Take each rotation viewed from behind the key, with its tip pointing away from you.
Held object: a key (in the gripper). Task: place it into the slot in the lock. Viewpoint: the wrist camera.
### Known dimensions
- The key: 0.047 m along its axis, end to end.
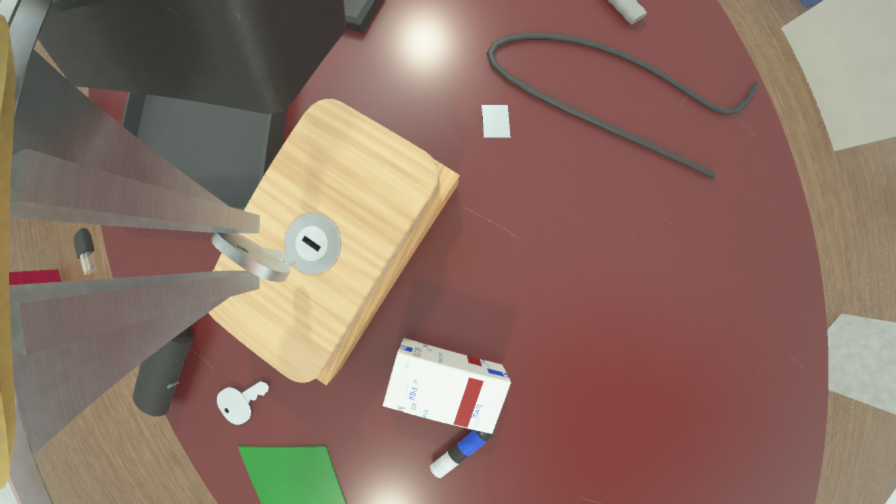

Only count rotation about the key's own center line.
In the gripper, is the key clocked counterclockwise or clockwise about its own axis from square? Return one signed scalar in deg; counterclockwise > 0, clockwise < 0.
-31
